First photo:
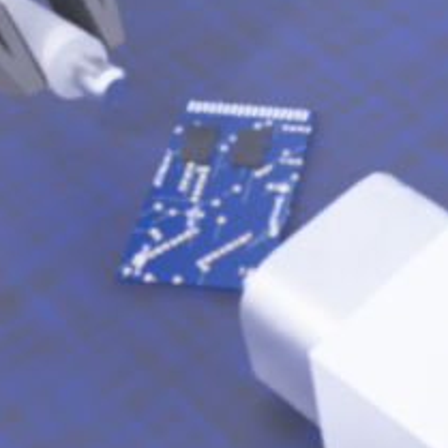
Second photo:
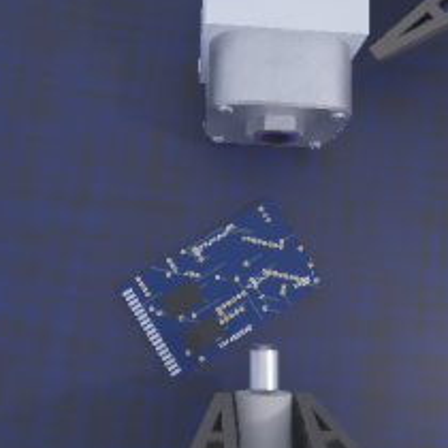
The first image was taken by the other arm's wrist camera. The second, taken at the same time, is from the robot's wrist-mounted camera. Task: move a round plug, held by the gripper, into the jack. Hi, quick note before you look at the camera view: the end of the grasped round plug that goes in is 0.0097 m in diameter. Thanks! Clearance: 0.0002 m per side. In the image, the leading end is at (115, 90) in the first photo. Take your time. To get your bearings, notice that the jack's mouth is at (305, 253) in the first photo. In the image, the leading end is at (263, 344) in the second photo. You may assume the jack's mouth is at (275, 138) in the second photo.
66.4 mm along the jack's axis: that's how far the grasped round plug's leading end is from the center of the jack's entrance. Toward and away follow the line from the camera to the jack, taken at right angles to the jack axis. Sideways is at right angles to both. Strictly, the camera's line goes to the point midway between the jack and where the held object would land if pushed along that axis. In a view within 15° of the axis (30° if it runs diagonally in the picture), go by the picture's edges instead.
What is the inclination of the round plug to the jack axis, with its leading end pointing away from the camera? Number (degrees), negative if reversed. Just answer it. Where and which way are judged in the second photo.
-2

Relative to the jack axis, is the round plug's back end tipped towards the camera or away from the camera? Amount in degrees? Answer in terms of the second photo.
away, 2°

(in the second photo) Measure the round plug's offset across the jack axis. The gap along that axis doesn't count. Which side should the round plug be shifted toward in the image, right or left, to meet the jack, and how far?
Right, 2 mm

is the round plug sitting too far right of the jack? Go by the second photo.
no

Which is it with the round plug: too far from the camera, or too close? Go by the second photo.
Too close to the camera, 6 mm.

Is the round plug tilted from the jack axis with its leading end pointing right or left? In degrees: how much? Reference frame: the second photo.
left, 2°

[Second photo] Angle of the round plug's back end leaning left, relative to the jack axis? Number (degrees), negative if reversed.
-2
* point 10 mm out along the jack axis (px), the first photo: (273, 230)
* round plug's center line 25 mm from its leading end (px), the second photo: (263, 431)
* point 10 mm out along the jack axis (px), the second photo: (274, 167)
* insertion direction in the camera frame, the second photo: [0.04, -0.99, 0.16]
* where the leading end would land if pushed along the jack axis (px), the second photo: (268, 132)
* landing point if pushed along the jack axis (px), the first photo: (314, 227)
